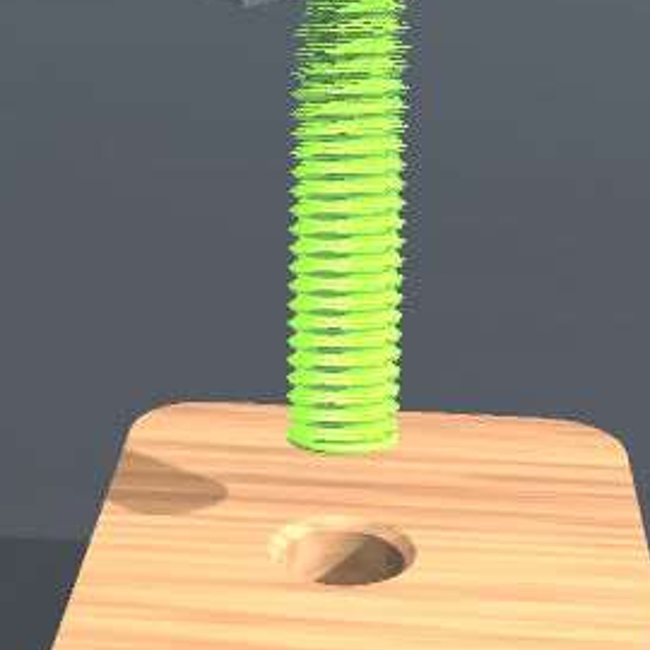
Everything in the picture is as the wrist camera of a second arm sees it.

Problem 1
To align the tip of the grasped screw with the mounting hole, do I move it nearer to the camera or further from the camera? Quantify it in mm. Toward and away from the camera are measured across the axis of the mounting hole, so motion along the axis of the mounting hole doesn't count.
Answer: Nearer, 0.8 mm

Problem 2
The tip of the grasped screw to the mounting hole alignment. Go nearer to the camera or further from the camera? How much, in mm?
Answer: Nearer, 0.8 mm

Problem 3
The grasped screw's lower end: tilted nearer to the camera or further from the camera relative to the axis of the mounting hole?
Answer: Nearer

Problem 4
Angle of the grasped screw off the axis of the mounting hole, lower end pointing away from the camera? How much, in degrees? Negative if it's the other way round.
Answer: -11.8

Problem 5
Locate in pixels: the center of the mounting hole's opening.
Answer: x=342, y=549

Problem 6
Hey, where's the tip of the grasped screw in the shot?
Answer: x=342, y=442

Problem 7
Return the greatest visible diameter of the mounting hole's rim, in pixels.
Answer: 125 px

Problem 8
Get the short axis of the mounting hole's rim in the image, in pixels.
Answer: 59 px

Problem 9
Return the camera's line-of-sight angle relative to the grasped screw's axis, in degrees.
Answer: 77.0°

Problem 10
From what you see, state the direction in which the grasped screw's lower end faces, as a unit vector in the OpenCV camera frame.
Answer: [-0.02, 0.96, 0.26]

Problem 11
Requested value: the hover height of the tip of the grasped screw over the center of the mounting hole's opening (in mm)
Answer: 12.3 mm

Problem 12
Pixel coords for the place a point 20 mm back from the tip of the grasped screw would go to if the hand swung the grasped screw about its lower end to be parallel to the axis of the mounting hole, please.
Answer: x=349, y=260

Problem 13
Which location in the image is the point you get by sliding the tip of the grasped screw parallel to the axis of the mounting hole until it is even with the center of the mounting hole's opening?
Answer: x=338, y=545

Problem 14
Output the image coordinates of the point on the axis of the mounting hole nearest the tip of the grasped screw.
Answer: x=346, y=445

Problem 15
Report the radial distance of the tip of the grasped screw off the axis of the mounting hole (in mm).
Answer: 0.9 mm
